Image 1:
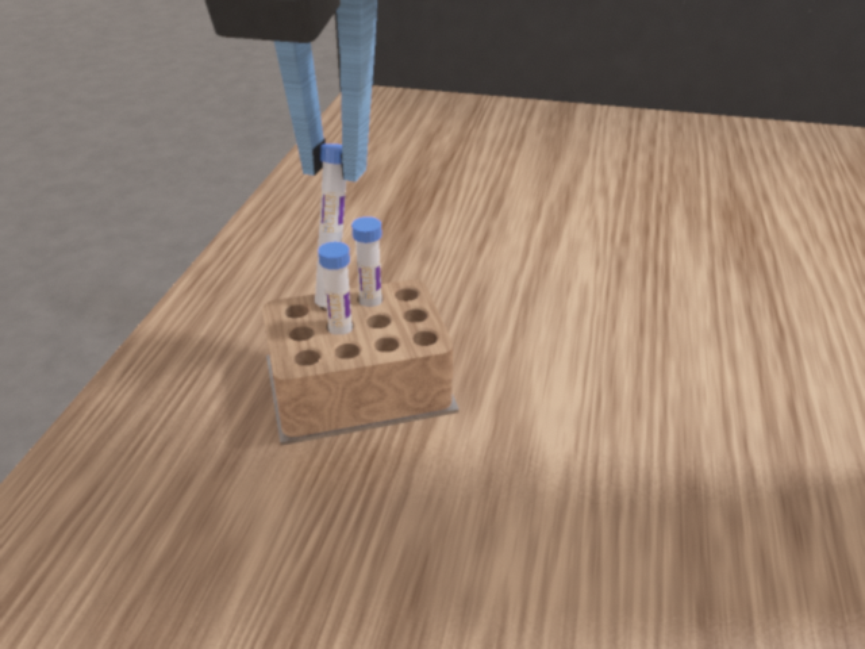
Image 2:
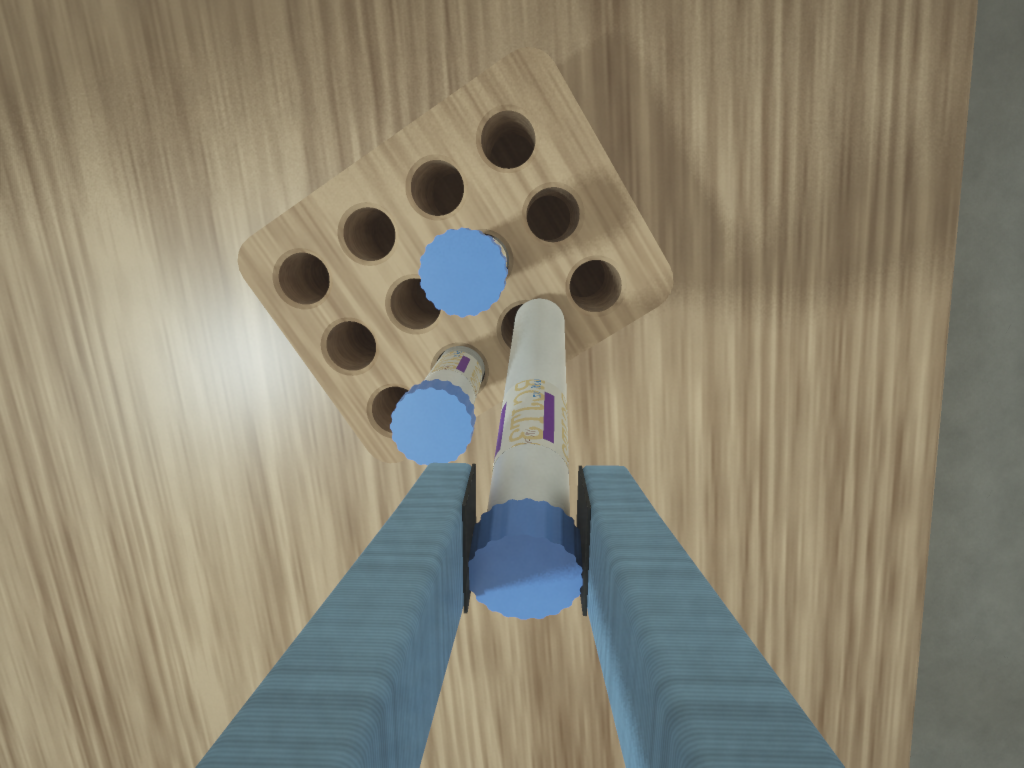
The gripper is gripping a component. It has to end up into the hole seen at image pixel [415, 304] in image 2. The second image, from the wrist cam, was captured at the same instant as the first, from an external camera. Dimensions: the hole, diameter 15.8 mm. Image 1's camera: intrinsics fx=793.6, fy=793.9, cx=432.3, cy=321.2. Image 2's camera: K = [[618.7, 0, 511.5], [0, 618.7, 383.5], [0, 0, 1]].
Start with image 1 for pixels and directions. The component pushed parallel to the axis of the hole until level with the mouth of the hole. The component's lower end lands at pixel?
(326, 305)
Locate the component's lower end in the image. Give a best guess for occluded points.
(326, 303)
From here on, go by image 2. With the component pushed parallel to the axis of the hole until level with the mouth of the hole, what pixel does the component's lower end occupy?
(539, 319)
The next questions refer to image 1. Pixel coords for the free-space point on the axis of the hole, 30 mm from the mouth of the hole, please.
(376, 281)
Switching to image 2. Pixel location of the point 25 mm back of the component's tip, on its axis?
(537, 357)
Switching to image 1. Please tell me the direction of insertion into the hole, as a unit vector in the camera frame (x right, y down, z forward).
[0.00, 0.80, 0.60]
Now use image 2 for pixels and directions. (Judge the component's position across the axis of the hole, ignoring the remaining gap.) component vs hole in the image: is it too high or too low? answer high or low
low
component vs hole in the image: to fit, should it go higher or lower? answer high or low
high
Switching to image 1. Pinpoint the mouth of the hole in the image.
(378, 320)
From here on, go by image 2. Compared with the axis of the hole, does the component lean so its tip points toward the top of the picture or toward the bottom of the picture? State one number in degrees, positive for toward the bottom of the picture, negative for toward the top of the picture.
-15
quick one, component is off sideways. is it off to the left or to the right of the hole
to the right
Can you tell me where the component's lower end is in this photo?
(539, 320)
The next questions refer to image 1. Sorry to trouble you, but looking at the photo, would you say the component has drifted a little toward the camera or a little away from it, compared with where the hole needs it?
away
